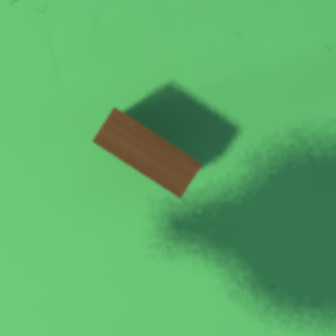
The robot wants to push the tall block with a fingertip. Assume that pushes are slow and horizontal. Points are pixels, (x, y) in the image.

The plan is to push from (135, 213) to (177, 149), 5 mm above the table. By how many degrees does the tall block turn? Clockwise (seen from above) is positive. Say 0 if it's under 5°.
-42
